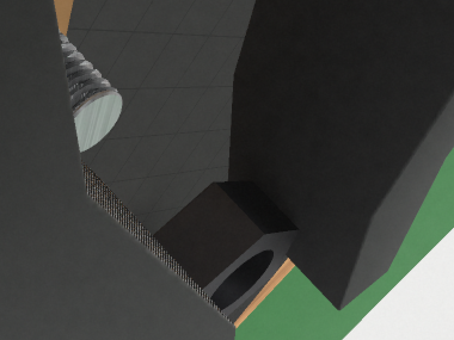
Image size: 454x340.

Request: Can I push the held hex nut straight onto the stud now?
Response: Yes. It's lined up and straight, so guide it straight on.
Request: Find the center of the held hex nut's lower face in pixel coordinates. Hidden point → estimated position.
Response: (191, 231)
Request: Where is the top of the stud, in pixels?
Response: (92, 124)
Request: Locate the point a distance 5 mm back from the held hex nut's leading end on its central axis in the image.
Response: (219, 261)
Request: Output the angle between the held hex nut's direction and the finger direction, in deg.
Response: 90
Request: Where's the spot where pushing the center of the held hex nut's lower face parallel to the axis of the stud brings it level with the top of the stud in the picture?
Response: (92, 124)
